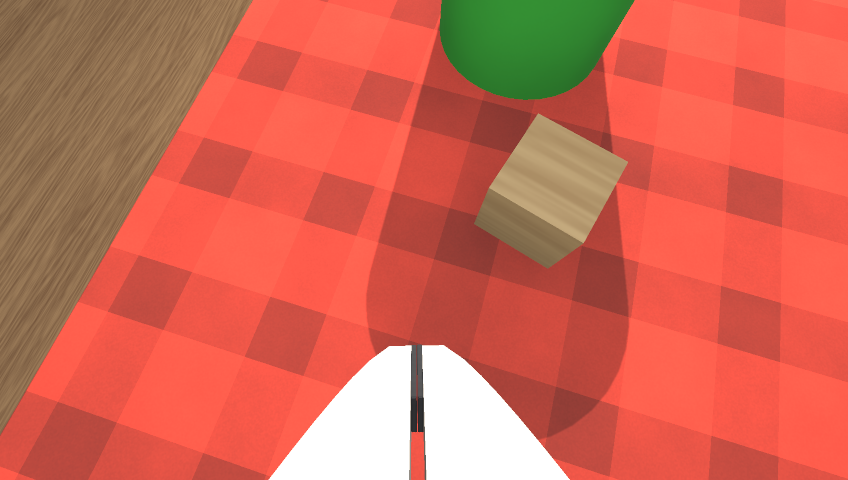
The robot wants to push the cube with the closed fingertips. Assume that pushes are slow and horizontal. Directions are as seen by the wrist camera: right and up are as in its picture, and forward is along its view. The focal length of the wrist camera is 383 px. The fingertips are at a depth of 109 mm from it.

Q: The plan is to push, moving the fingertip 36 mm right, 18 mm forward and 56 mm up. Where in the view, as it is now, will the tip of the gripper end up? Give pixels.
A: [526, 174]

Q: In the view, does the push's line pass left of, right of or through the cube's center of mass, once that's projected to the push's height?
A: Left of it

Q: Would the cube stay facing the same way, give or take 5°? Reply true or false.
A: false
